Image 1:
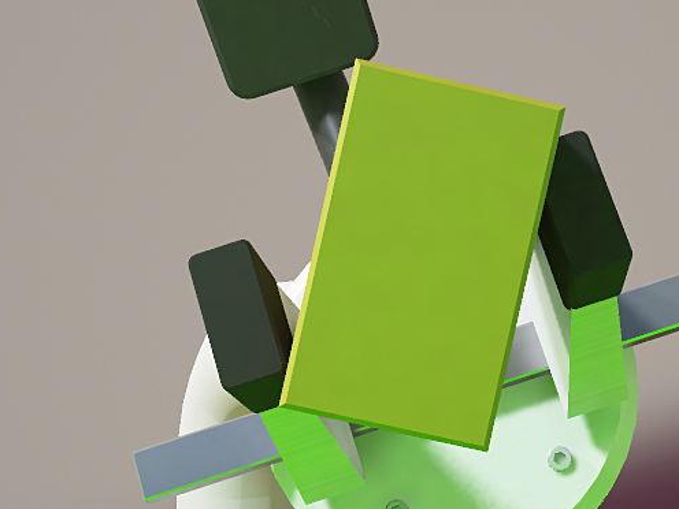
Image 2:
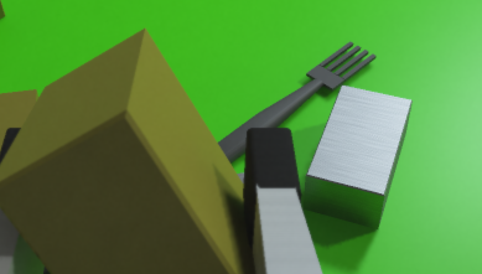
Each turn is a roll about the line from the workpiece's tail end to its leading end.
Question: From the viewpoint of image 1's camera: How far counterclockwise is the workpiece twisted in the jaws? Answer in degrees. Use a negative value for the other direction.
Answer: -31

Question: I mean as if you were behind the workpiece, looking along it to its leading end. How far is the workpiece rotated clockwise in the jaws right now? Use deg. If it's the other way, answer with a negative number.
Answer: -31

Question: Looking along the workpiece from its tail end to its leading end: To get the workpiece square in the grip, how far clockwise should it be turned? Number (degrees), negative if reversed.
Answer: 31
